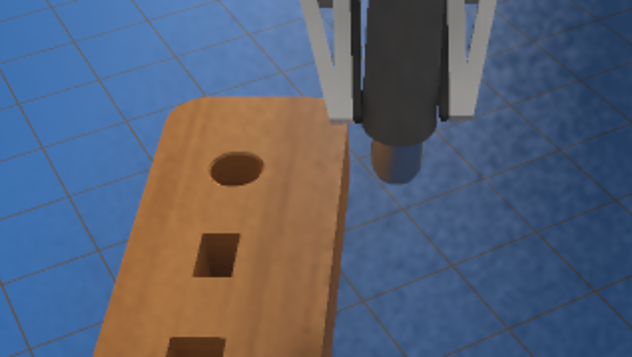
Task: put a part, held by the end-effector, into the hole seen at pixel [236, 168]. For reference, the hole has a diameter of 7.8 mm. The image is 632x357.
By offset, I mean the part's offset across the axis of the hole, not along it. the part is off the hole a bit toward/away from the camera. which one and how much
toward, 7.2 mm
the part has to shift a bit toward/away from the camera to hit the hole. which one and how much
away, 7.2 mm
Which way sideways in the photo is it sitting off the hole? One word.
right
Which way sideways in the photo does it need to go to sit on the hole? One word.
left
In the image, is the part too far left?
No
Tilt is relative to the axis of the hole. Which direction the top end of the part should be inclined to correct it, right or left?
It should be inclined to the left.
